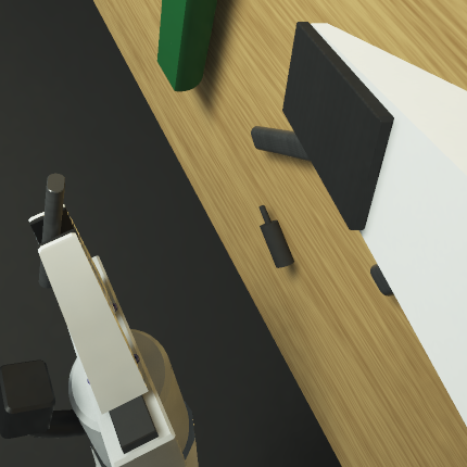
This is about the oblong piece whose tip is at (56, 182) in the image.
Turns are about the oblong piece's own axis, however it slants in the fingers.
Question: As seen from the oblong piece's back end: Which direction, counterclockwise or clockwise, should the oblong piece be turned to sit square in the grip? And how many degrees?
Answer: 17° clockwise

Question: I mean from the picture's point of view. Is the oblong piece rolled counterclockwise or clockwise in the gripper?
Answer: clockwise

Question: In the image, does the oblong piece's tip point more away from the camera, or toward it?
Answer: toward

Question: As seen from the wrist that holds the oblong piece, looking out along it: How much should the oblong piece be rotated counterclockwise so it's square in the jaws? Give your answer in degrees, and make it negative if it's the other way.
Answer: -17
